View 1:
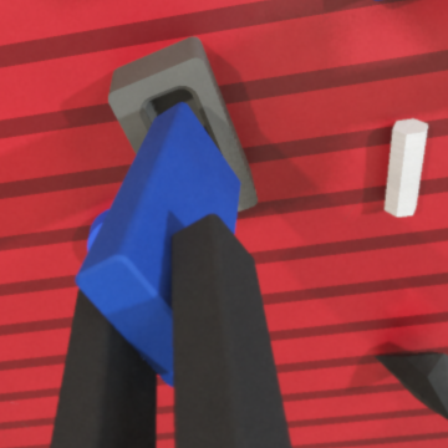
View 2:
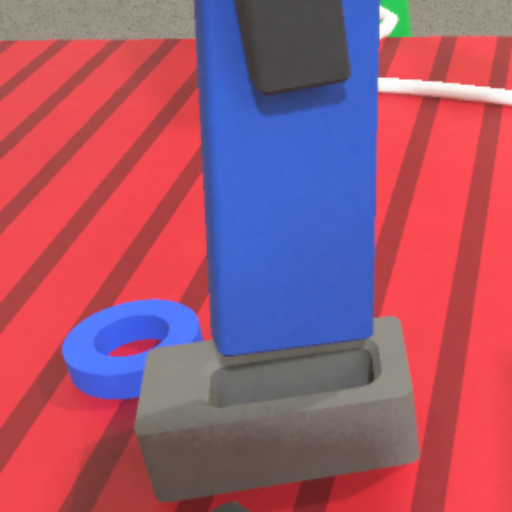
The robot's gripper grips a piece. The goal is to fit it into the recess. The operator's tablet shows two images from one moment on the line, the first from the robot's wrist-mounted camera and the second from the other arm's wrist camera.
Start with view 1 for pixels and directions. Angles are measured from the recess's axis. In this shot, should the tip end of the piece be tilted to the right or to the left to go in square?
It should be tilted to the left.

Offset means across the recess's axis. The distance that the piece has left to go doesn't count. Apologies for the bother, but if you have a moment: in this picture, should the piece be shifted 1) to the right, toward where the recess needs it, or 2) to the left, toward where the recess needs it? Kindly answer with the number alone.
2

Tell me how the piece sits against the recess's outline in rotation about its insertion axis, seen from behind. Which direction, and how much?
Counterclockwise, 12.8 degrees

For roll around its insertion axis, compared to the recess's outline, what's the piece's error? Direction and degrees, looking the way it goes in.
Counterclockwise 12.8°

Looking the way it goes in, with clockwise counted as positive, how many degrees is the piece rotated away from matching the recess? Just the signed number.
-12.8

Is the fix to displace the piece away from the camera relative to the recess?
Yes

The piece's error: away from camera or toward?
Toward the camera.

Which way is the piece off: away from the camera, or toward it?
toward

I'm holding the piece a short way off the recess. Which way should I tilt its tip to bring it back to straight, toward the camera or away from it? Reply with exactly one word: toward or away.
toward
